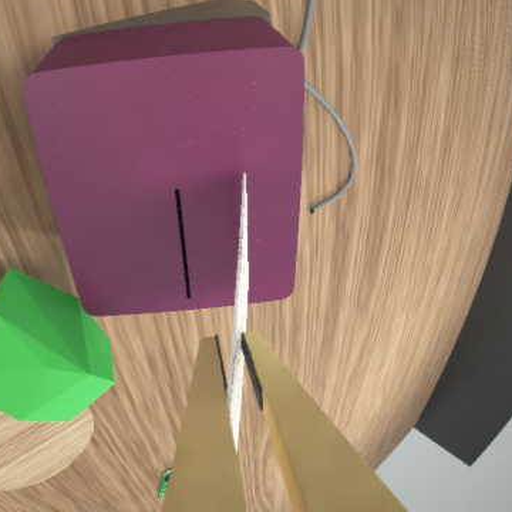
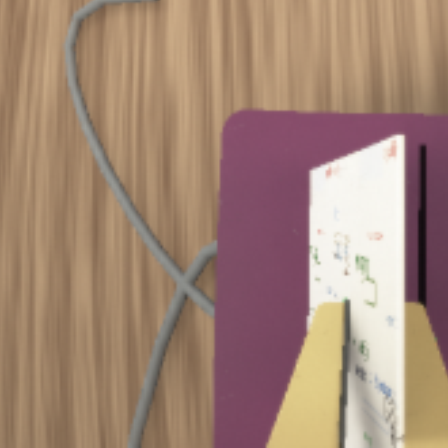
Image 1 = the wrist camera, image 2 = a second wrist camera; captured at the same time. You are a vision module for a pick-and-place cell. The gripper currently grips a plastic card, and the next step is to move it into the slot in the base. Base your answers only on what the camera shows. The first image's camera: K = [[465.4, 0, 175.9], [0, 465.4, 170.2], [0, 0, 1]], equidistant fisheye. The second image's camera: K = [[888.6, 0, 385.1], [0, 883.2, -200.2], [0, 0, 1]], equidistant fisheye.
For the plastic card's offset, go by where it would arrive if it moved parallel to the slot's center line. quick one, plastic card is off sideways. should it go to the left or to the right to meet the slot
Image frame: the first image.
to the left
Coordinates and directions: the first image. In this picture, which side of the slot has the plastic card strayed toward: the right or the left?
It has strayed toward the right.
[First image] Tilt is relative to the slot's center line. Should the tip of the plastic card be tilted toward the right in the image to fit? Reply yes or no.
no
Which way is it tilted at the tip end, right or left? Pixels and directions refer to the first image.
right
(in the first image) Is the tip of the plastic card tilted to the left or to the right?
The tip is tilted to the right.
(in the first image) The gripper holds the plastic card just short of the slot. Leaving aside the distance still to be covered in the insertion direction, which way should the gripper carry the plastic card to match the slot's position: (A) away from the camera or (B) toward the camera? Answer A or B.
A
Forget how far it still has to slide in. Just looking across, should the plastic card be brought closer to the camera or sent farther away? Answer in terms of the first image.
farther away
